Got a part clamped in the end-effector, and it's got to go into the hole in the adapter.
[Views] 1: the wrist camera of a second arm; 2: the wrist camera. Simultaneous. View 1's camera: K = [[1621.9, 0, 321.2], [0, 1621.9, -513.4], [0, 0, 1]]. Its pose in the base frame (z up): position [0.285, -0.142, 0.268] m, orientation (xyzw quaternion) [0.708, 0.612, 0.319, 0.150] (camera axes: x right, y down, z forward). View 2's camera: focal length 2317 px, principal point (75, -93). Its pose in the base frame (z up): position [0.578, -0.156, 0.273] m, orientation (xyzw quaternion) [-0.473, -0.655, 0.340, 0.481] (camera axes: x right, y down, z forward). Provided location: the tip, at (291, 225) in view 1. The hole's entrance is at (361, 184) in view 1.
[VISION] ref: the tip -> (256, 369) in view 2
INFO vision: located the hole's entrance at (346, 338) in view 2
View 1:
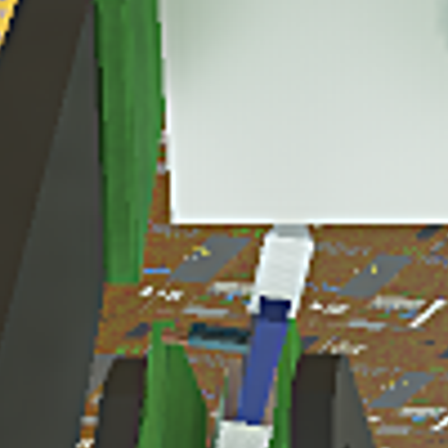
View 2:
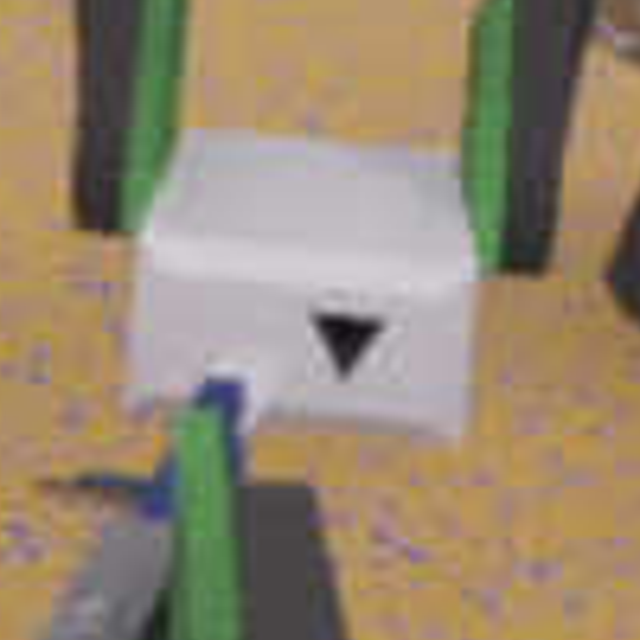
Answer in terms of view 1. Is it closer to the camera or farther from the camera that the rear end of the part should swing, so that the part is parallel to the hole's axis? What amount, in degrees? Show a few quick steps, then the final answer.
Tip at (291, 225)
30 mm back along its center line: (251, 389)
If it were straight, that would be at (293, 434)
The difference has a component of 40.9 px farther from the camera
At about 9.59 px/mm, that's 40.9 / 9.59 = 4.3 mm
Its rear end leans asin(4.3 / 30) = 8° that way, so its tip points closer to the camera
=> 8° closer
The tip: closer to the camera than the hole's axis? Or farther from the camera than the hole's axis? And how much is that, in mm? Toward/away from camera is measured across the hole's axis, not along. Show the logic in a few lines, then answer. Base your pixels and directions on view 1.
View 1: tip at (291, 225), hole at (361, 184)
View 2: tip at (256, 369), hole at (346, 338)
Let g be the gap along the axis, d the offset away from view 1's camera, and s the offset to the right in view 1
s ≈ -6.3 mm
In view 1 it looks 3.5 mm out along the axis: 0.64 g - 0.76 d - 0.02 s = 3.5
In view 2 it looks 2.5 mm out along the axis: 0.25 g + 0.97 d + 0.05 s = 2.5
Solving: g = 6.7 mm, d = 1.2 mm
=> 1.2 mm farther
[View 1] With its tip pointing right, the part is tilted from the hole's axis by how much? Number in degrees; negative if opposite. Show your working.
Tip at (291, 225)
30 mm back along its center line: (251, 389)
If it were straight, that would be at (293, 434)
The difference has a component of 43.5 px left
At about 10.0 px/mm, that's 43.5 / 10.0 = 4.4 mm
Its rear end leans asin(4.4 / 30) = 8° that way, so its tip points right
=> +8
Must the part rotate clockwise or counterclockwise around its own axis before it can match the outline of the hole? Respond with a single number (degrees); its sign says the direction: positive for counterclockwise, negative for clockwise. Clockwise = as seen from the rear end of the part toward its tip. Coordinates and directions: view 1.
-3
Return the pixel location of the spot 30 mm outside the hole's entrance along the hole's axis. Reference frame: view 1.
(358, 402)
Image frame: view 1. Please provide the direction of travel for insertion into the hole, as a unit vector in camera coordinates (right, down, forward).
[0.00, -0.89, -0.45]
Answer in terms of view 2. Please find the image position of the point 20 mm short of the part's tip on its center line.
(192, 491)
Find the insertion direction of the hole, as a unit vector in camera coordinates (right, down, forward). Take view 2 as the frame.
[0.12, -0.07, 0.99]
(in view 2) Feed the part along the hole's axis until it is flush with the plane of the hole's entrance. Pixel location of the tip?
(260, 344)
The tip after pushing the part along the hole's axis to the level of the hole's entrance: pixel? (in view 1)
(290, 173)
